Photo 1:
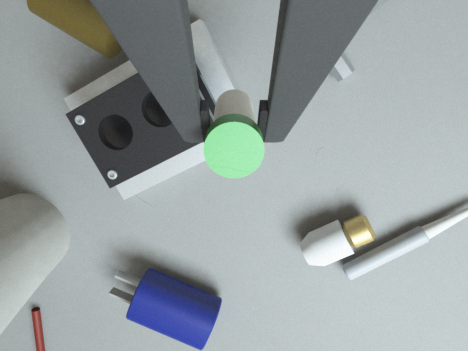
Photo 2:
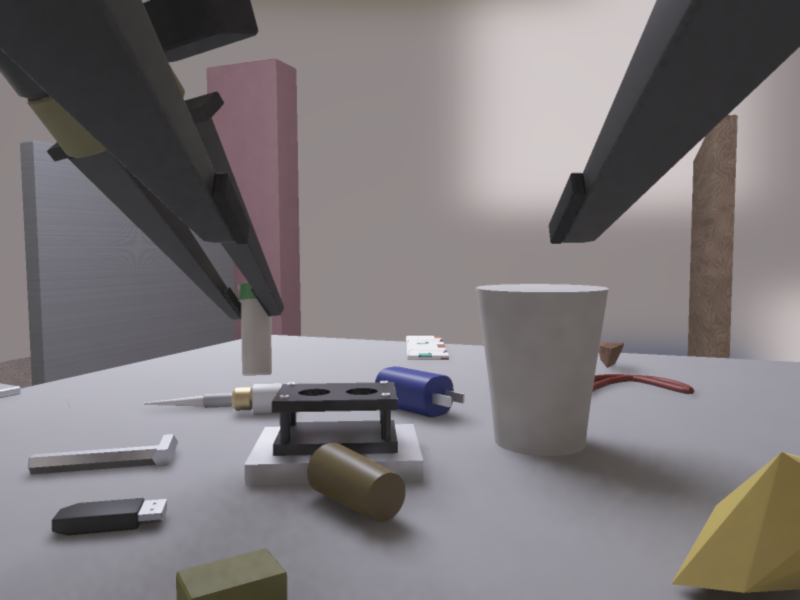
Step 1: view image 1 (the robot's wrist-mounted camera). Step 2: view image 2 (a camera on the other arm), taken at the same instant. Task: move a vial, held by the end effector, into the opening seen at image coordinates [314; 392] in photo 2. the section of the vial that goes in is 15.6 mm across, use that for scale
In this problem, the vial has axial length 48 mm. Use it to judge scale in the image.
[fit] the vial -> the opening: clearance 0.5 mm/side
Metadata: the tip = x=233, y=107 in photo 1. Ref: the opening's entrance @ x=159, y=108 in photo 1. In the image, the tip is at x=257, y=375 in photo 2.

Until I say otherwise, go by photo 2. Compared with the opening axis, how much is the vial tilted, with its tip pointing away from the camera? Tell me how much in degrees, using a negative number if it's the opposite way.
-12

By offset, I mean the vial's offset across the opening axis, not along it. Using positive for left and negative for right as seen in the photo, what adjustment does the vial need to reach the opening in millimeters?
-29 mm

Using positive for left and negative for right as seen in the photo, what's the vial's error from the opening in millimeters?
+29 mm

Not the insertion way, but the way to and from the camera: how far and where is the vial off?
18 mm too far from the camera
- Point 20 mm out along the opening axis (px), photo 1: x=144, y=114
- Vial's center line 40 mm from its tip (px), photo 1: x=233, y=141
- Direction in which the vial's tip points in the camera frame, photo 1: [0.00, -0.44, 0.90]
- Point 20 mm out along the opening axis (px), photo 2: x=313, y=353
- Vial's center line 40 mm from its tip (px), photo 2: x=256, y=300
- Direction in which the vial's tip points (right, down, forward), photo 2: [0.04, 0.99, -0.13]
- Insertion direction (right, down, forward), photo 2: [0.01, 1.00, 0.08]
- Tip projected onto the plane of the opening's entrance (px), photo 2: x=257, y=387
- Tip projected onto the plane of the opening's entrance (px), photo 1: x=235, y=105

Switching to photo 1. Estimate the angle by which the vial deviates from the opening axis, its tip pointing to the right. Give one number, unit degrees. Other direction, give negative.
-7
